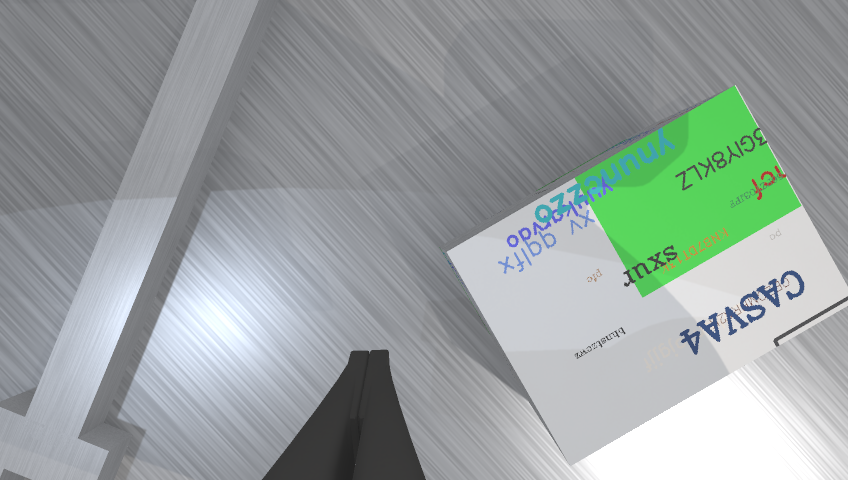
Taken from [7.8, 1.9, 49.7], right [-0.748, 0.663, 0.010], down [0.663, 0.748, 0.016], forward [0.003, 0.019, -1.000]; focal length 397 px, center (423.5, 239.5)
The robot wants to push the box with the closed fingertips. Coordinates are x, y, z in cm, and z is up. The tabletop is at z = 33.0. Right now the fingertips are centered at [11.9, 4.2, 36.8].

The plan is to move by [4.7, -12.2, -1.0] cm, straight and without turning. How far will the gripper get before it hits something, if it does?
All the way

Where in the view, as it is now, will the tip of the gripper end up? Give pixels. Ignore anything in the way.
[39, 189]
